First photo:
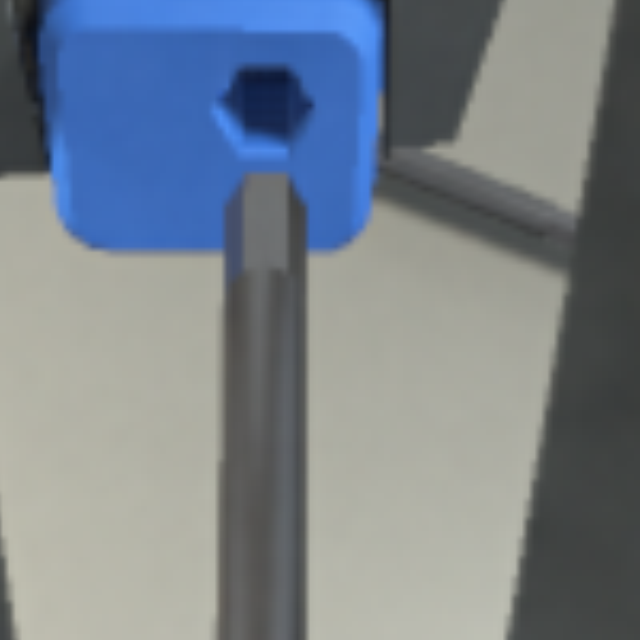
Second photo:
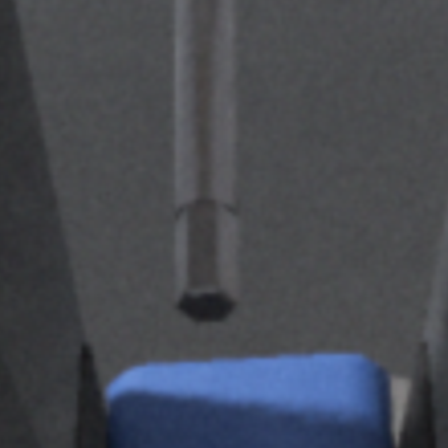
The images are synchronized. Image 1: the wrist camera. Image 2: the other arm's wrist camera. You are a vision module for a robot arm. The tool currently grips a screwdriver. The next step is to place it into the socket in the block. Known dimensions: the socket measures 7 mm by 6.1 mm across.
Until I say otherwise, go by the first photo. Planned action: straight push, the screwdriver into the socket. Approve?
Yes. It's lined up and straight, so guide it straight in.
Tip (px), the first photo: (265, 204)
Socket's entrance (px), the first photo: (264, 111)
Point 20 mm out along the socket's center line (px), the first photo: (262, 308)
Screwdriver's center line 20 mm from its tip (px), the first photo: (263, 411)
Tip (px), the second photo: (206, 308)
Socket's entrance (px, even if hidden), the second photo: (208, 395)
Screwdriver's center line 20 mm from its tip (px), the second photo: (206, 137)
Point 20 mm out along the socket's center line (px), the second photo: (207, 214)
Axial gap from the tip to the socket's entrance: 9 mm
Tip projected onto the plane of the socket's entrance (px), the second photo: (206, 396)
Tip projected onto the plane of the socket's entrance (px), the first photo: (266, 113)
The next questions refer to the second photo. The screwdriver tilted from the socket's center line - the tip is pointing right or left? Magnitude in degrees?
0.0°
